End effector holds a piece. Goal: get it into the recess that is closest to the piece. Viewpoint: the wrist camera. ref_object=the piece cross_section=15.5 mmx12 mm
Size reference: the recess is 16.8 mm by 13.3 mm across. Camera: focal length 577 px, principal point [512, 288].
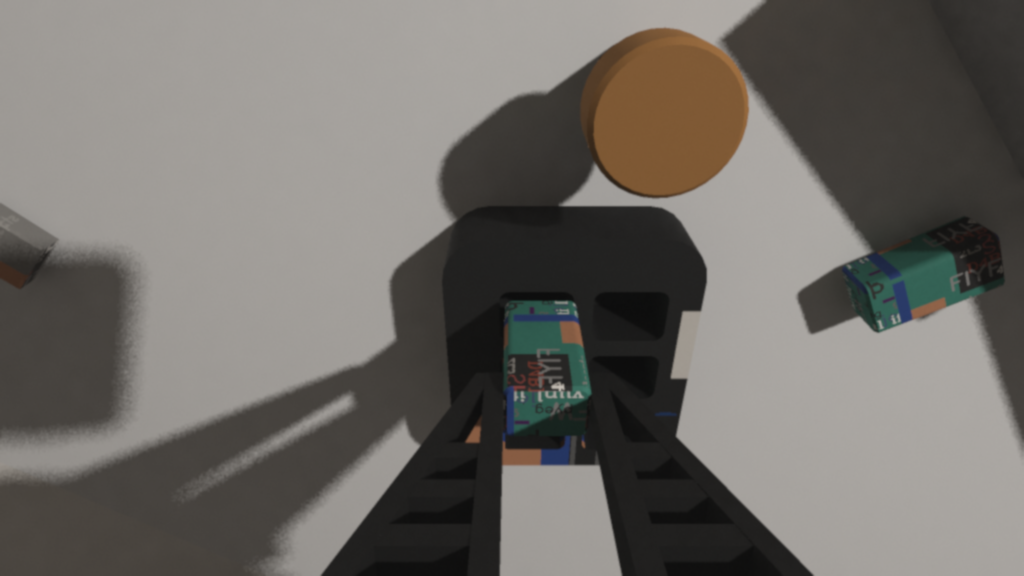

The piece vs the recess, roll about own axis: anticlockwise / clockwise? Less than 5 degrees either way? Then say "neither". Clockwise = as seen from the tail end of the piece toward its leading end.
neither

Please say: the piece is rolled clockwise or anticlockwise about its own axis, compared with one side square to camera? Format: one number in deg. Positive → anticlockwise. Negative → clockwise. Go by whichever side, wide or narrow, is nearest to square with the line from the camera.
-5
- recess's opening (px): [536, 317]
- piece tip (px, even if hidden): [539, 322]
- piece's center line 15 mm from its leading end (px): [543, 364]
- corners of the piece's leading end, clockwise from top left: [507, 301], [573, 301], [570, 341], [508, 341]
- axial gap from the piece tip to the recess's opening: 2.7 mm
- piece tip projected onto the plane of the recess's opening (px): [539, 315]
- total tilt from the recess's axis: 0 degrees
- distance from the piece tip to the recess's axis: 0.8 mm
